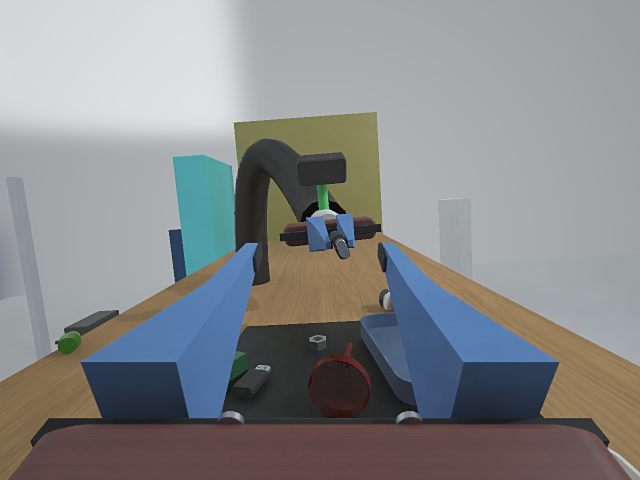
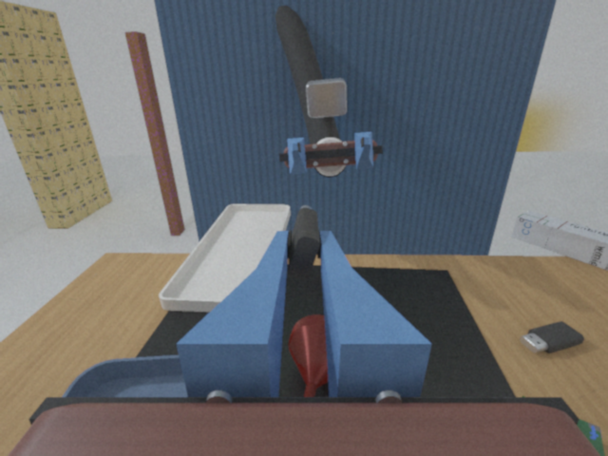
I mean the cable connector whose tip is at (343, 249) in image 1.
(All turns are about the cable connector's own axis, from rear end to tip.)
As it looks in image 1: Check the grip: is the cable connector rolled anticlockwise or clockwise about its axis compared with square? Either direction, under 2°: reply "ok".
anticlockwise

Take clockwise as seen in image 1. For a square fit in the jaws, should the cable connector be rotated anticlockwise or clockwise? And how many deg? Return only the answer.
16° clockwise
